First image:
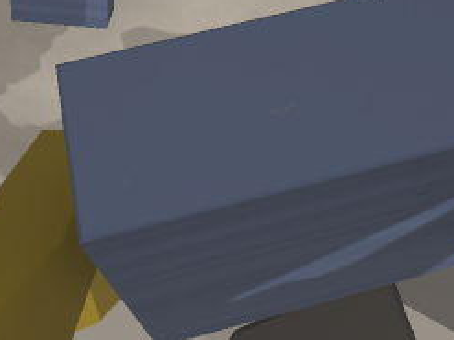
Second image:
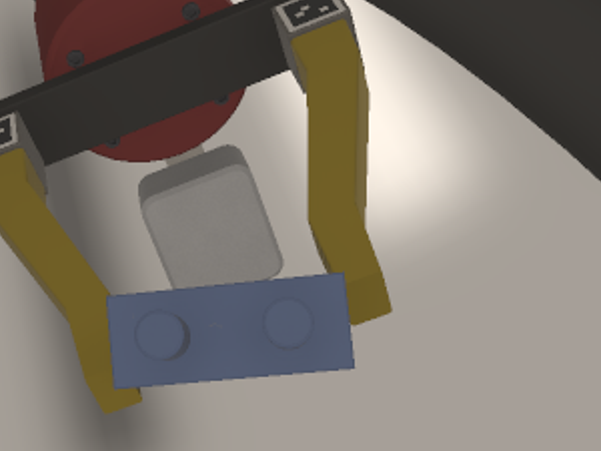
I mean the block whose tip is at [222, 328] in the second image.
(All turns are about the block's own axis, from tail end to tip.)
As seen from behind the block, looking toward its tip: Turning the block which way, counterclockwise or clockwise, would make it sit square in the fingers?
Clockwise
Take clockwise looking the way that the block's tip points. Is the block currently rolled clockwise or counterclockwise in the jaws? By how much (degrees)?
Counterclockwise, 15°
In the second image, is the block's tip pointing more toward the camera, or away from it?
Toward
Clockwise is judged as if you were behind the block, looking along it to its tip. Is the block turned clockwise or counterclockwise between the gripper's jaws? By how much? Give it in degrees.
Counterclockwise, 15°
